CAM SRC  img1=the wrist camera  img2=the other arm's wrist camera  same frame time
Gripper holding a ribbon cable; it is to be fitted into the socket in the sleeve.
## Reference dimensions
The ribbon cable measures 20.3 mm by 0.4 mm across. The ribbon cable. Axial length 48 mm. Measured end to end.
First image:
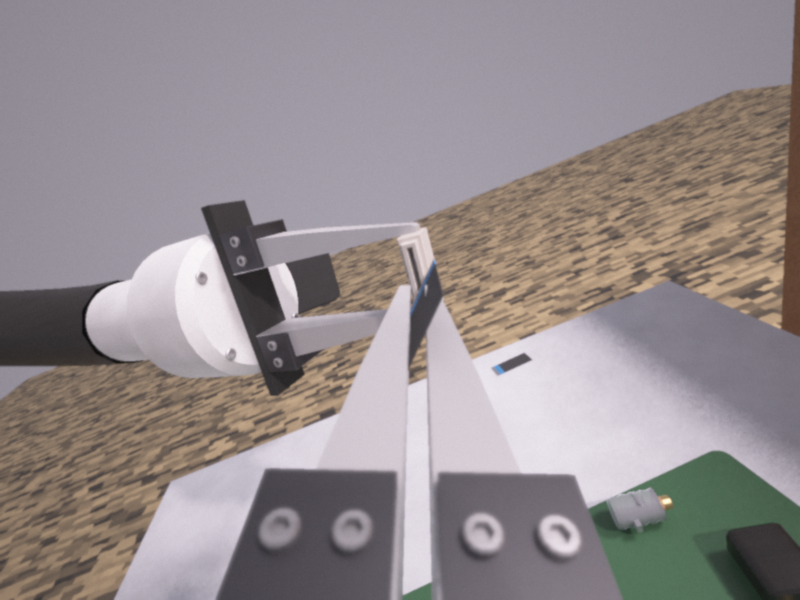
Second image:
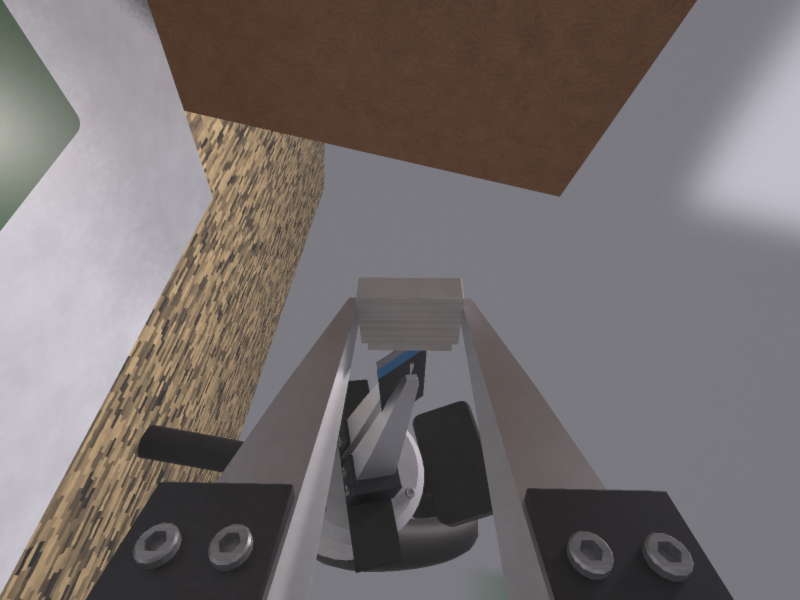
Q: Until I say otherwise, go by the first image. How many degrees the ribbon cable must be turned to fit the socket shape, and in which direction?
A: 38.2° counterclockwise

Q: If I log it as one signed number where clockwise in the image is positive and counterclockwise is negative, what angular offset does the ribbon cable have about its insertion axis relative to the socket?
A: 38.2°

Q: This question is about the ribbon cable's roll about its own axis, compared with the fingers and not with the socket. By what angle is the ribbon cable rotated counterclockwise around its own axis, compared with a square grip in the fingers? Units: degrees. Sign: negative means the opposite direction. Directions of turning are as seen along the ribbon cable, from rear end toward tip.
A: -23.8

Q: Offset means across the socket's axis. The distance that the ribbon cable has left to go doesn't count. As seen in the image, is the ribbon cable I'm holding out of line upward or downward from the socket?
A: downward

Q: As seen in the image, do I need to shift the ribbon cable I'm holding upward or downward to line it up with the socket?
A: upward

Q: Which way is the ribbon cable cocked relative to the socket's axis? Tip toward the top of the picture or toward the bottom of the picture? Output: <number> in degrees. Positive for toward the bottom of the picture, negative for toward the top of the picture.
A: +1.5

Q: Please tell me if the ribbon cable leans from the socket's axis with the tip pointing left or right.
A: Left

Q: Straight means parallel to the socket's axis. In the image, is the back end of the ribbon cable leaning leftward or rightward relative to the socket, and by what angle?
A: Rightward, 6.5°

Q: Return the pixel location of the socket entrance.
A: [417, 280]

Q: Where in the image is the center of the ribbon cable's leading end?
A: [420, 287]

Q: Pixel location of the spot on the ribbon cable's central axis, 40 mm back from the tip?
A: [422, 327]

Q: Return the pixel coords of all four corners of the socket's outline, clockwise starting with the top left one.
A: [406, 248], [411, 247], [428, 311], [423, 312]

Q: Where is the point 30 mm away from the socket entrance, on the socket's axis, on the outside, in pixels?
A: [403, 307]

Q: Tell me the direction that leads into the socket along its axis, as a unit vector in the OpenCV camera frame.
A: [0.16, -0.27, 0.95]

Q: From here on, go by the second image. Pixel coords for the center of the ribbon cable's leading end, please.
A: [402, 345]

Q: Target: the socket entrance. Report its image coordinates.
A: [409, 344]

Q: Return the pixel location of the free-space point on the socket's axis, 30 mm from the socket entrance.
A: [409, 397]

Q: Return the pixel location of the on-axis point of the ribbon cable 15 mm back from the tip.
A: [403, 369]

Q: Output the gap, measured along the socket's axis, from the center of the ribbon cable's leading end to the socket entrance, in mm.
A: 1.5 mm

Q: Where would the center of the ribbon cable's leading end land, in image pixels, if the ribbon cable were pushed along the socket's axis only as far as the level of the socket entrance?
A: [402, 342]

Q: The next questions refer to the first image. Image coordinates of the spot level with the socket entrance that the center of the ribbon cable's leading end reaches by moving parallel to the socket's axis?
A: [421, 286]

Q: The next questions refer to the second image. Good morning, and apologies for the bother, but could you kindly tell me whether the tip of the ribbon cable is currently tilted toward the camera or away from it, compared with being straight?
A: Toward

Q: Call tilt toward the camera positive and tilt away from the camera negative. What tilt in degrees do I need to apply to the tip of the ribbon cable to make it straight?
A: -6.7°
